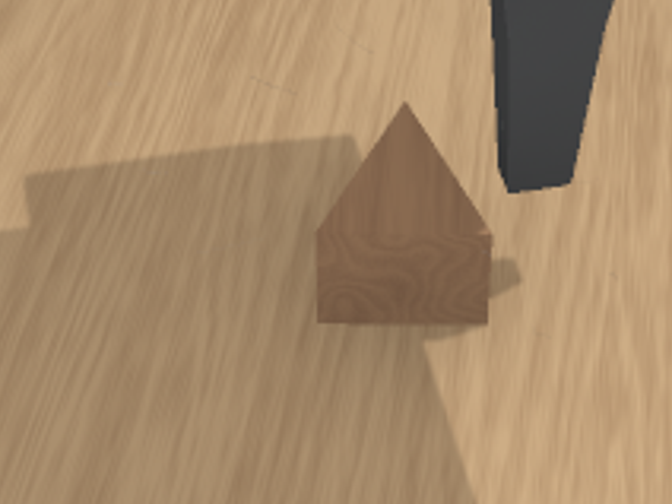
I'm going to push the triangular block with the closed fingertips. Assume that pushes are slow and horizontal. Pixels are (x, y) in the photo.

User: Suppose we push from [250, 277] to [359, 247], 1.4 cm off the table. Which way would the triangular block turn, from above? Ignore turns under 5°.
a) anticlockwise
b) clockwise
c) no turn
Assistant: a
